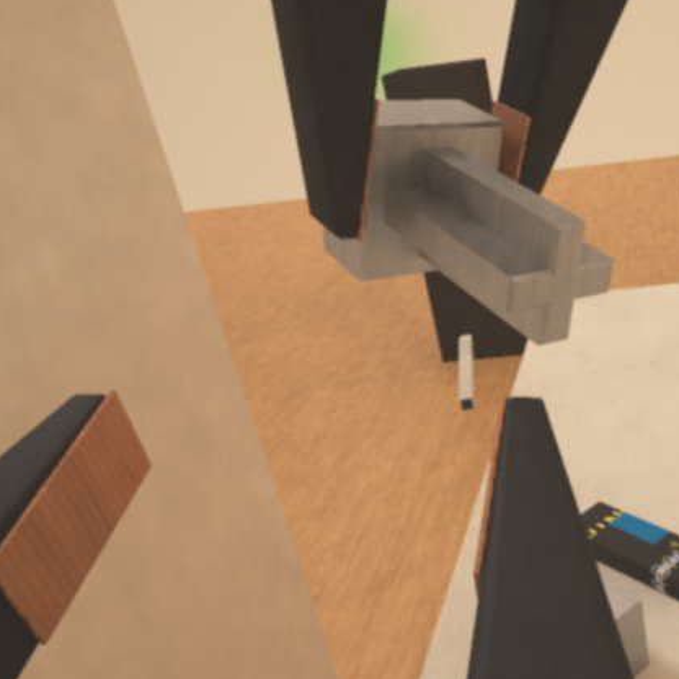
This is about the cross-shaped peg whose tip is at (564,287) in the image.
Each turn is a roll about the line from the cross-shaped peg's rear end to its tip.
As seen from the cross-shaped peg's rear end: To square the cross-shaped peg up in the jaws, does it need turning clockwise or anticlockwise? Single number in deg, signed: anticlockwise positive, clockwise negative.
7
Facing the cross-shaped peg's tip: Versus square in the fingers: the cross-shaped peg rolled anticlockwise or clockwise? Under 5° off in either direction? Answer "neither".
anticlockwise
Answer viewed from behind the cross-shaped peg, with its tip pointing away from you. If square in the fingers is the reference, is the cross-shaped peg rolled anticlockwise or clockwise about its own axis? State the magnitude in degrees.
7° clockwise
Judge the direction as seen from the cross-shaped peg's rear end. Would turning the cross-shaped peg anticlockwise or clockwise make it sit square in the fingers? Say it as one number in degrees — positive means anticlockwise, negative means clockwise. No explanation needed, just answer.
7
